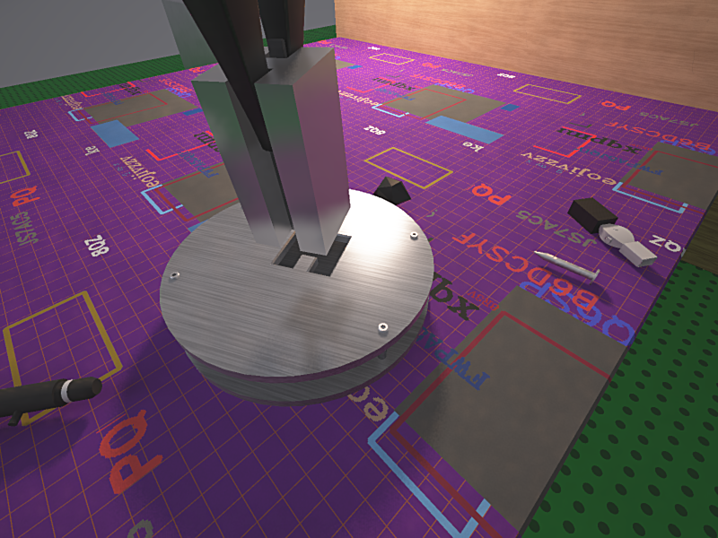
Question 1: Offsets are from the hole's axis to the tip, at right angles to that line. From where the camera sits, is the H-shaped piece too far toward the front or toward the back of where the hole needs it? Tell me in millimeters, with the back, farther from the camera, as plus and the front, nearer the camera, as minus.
-22 mm
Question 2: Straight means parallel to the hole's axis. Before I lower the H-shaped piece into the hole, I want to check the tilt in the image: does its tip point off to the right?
Yes
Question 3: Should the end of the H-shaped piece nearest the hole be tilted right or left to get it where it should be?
left
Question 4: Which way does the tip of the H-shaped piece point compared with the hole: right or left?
Right
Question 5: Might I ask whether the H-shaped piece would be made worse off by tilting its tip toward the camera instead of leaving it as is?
No
